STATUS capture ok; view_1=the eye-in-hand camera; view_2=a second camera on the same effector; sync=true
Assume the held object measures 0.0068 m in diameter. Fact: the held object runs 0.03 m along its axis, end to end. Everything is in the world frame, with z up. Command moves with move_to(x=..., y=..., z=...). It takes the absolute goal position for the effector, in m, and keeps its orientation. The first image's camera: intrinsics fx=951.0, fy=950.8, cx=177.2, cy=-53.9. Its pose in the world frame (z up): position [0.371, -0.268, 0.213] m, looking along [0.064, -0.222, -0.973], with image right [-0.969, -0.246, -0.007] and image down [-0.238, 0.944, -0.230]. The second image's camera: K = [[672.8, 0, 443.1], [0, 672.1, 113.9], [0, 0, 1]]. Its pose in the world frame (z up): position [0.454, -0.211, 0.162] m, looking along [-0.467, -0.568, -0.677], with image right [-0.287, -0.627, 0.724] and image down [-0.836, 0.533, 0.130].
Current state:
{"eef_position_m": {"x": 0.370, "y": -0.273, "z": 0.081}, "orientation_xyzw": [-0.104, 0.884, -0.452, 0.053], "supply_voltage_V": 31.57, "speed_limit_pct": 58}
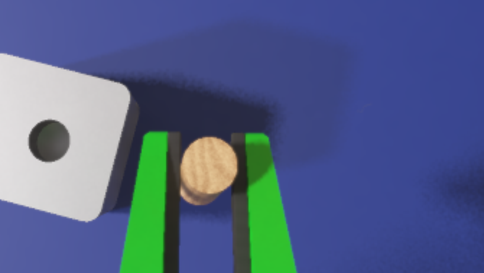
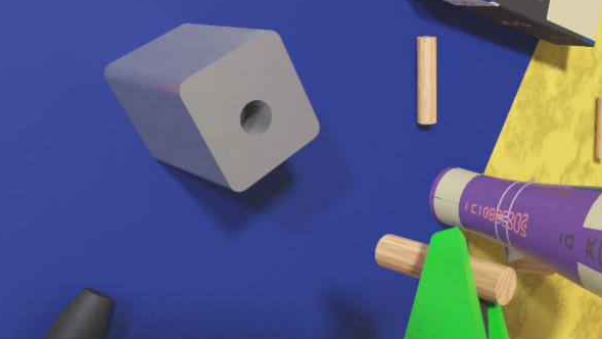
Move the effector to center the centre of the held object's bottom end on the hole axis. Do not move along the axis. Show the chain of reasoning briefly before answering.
Now at {"x": 0.370, "y": -0.273, "z": 0.081}
Move by {"x": 0.028, "y": 0.000, "z": 0.000}
x: 0.370 + 0.028 = 0.398
y: -0.273 + 0.000 = -0.273
z: 0.081 + 0.000 = 0.081
Final answer: move_to(x=0.398, y=-0.273, z=0.081)
